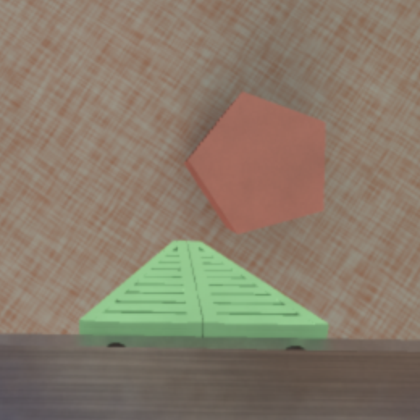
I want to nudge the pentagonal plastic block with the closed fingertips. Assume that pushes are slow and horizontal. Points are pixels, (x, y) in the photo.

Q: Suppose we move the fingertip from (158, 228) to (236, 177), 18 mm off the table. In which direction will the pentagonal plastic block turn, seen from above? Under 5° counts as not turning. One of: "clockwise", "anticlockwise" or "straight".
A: straight
